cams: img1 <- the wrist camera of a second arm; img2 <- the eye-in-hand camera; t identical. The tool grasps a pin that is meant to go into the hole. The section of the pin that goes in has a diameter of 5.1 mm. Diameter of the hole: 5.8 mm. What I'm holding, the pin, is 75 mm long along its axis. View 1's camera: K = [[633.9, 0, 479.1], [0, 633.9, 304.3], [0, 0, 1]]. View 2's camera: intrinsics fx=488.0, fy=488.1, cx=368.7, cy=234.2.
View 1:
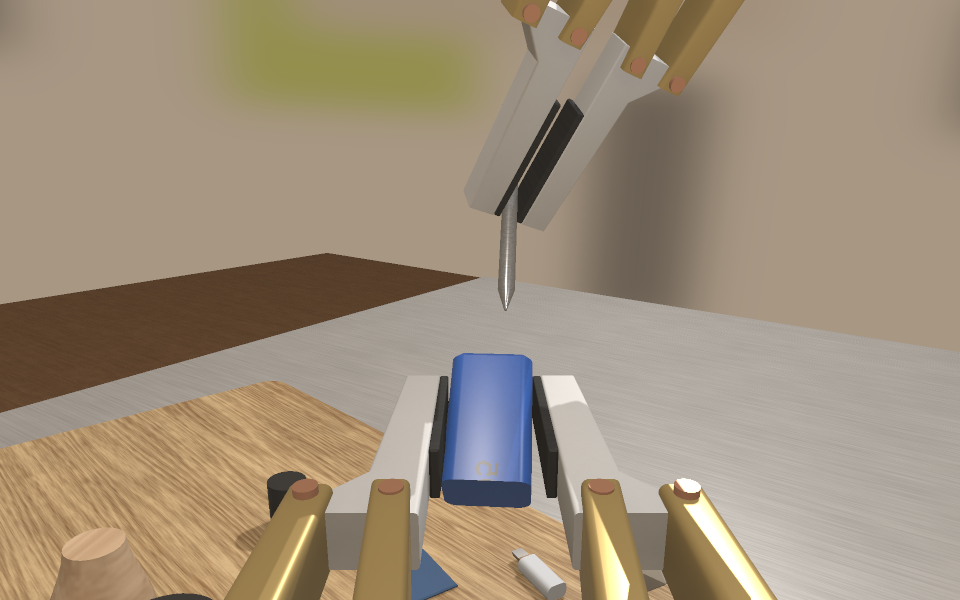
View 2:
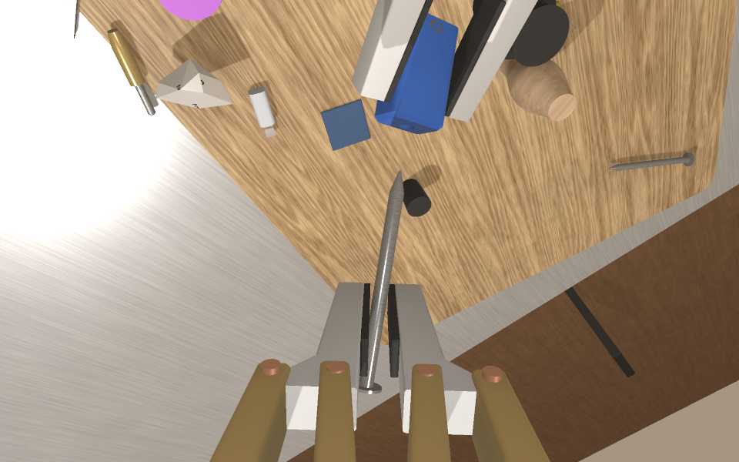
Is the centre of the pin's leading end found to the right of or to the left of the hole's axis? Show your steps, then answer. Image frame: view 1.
Leading end at (505, 310), hole at (492, 369)
Gap along the axis ≈ 16.7 mm
Pushed straight in, it lands at (503, 358)
Its miss has a component of 10.9 px to the right
Scale that way ≈ 3.63 px/mm
Offset = 10.9 / 3.63 = 3.0 mm
Answer: right
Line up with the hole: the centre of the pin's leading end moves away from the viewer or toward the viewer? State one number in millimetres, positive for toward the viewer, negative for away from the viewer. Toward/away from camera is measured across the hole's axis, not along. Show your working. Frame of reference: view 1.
View 1: leading end at (505, 310), hole at (492, 369)
View 2: leading end at (400, 170), hole at (406, 126)
Let g be the gap along the axis, d the offset away from view 1's camera, and s the offset to the right in view 1
s ≈ 3.0 mm
In view 1 it looks 17.2 mm out along the axis: 0.85 g - 0.53 d + 0.01 s = 17.2
In view 2 it looks 14.8 mm out along the axis: 0.97 g + 0.2 d - 0.12 s = 14.8
Solving: g = 16.8 mm, d = -5.5 mm
Answer: -5.5
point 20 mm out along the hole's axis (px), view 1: (495, 312)
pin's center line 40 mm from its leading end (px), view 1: (509, 213)
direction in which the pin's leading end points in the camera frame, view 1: [-0.06, 0.79, -0.61]
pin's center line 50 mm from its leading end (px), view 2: (377, 314)
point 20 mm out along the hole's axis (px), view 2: (397, 182)
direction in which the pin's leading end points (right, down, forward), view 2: [0.16, -0.99, 0.01]
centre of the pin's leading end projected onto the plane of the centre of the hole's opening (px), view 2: (408, 122)
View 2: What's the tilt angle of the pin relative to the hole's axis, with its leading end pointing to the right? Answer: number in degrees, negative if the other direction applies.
0
